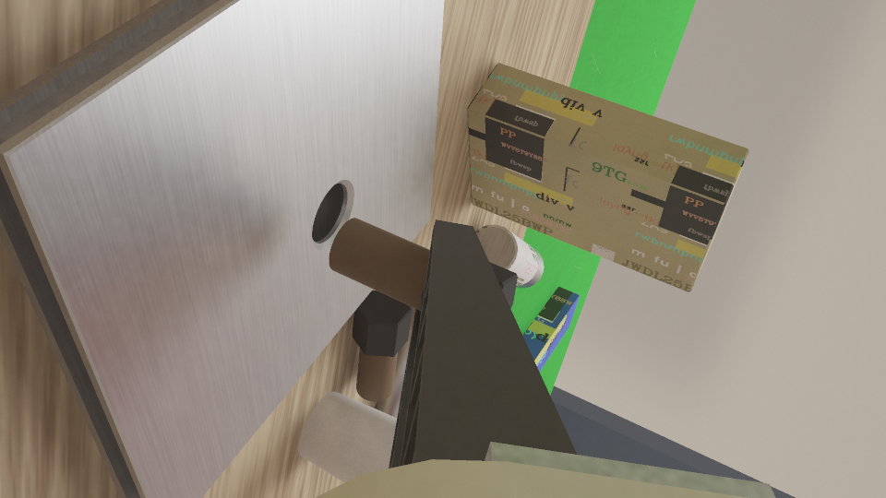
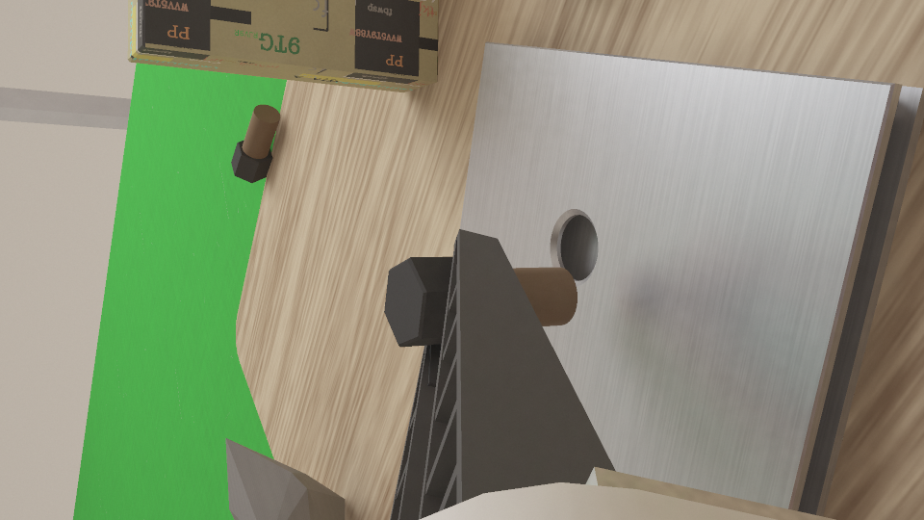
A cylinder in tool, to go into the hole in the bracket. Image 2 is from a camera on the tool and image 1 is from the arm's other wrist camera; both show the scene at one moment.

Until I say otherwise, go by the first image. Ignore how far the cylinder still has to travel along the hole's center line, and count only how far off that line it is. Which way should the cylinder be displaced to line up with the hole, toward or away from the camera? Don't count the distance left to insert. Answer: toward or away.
away
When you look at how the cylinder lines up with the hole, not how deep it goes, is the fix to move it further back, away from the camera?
Yes
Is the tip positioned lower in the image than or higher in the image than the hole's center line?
lower
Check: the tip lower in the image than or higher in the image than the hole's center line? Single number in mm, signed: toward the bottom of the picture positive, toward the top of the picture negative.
5.0
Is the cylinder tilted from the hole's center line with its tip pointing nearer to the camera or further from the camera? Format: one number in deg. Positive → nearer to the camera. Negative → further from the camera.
-1
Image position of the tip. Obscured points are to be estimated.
(345, 244)
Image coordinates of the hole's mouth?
(333, 215)
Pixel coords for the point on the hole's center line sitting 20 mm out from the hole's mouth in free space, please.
(407, 247)
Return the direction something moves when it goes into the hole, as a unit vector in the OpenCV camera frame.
[-0.88, -0.38, 0.29]
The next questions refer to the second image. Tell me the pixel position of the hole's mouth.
(573, 247)
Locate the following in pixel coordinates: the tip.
(559, 296)
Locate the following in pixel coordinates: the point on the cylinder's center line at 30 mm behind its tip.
(435, 301)
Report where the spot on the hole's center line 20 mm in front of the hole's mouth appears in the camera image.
(499, 247)
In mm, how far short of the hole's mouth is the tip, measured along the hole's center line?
11.6 mm
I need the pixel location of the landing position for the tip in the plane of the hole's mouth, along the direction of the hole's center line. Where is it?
(602, 295)
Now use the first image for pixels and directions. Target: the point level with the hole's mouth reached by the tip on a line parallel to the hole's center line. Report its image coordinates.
(300, 224)
